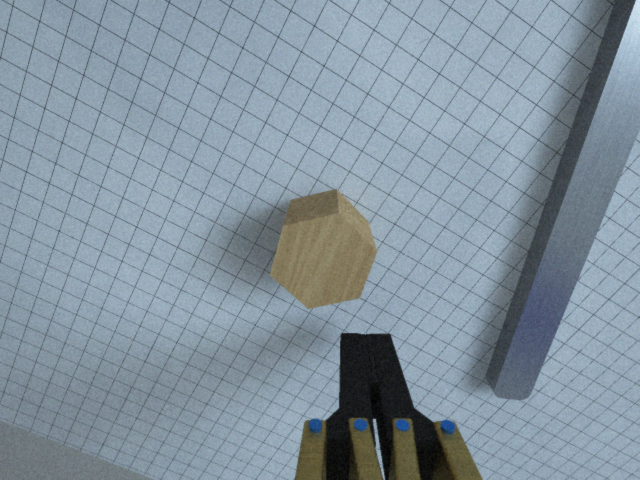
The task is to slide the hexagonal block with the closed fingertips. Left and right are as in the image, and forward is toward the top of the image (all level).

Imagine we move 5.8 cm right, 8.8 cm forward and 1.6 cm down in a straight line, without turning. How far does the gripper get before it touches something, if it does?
All the way
